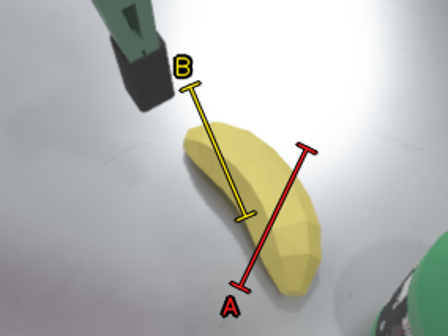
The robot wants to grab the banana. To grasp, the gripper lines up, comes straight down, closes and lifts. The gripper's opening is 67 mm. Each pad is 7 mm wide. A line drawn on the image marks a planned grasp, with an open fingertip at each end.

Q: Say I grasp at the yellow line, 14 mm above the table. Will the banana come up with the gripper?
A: No.
